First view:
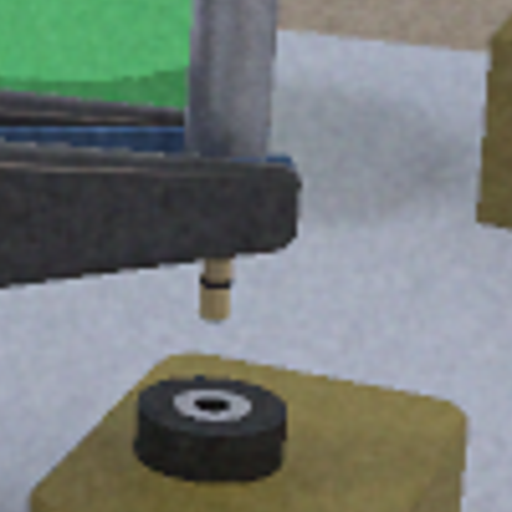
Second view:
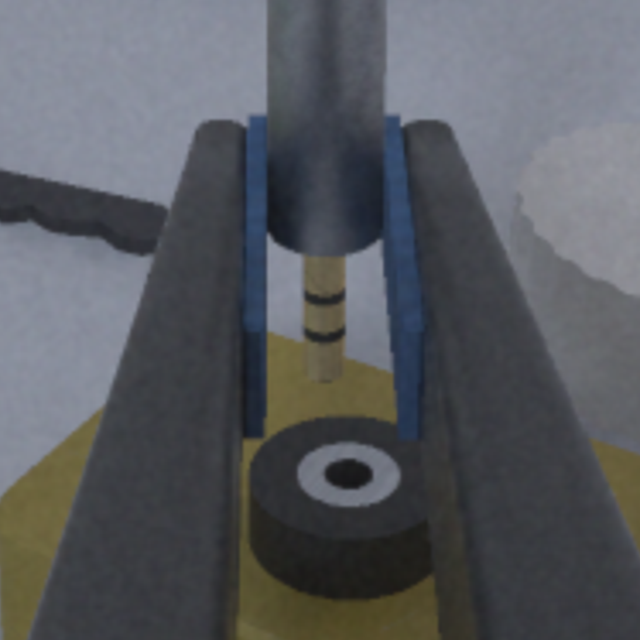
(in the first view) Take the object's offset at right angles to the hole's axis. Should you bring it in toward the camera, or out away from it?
In toward the camera
